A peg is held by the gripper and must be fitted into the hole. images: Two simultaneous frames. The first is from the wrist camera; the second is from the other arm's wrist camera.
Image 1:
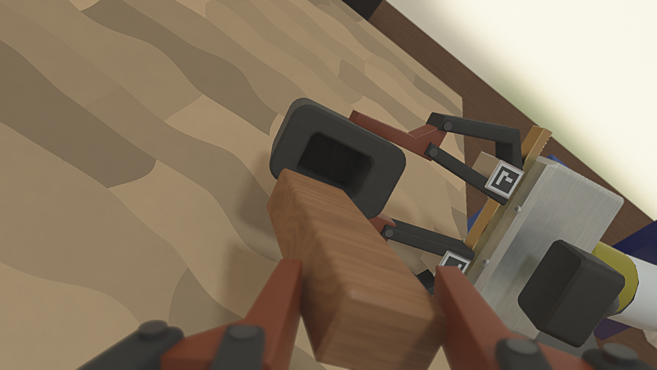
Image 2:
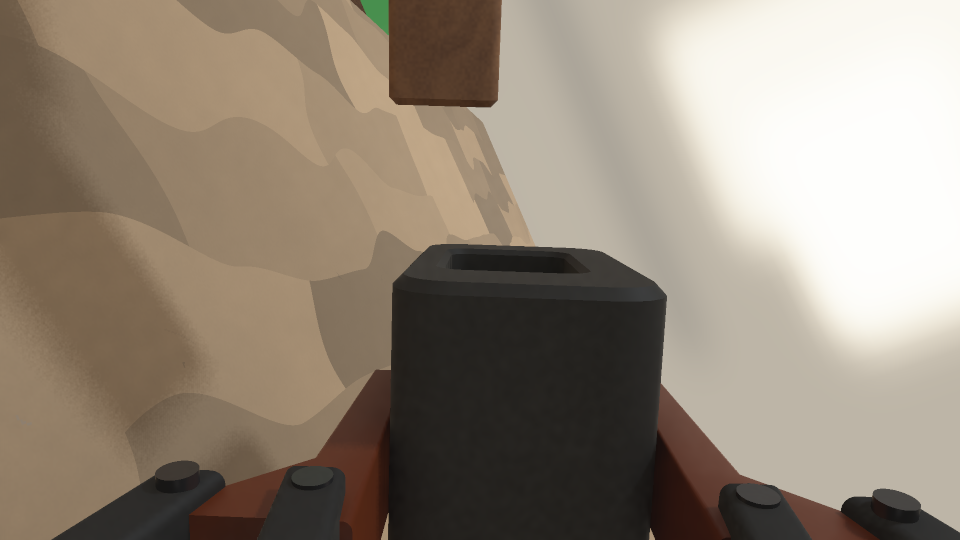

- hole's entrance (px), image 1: (334,167)
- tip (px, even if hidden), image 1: (305,198)
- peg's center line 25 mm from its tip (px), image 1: (318,222)
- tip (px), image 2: (445,102)
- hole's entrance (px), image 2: (510,259)
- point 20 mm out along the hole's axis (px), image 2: (515,144)
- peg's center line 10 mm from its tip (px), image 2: (446,46)
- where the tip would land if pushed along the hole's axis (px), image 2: (441,250)
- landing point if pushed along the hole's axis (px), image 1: (302,182)
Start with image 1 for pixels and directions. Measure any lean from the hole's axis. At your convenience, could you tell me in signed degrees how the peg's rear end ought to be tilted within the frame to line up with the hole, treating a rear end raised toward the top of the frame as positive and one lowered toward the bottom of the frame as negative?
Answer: +4°
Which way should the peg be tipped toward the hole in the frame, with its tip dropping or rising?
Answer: dropping
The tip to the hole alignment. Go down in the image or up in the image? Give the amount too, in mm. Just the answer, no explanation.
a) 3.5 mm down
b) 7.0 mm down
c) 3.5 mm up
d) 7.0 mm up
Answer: d
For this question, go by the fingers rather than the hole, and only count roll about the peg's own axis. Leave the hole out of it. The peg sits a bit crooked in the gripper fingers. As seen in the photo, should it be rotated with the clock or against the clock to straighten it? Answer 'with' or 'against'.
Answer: against
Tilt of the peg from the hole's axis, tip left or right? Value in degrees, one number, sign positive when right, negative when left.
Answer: -9
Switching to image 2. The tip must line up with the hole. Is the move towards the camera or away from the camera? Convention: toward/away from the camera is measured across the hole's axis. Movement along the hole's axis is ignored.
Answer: towards
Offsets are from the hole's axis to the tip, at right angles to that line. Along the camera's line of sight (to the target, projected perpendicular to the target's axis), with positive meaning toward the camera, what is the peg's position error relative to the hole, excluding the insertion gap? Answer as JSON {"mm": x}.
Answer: {"mm": -10.6}
